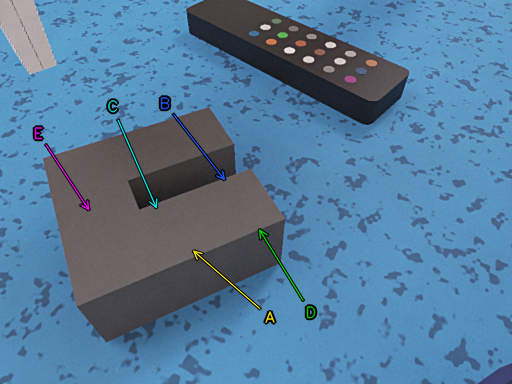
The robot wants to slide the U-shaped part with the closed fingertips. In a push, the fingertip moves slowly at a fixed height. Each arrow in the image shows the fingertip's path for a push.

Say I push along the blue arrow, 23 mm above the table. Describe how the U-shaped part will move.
It slides, and turns clockwise by about 35° (seen from above).
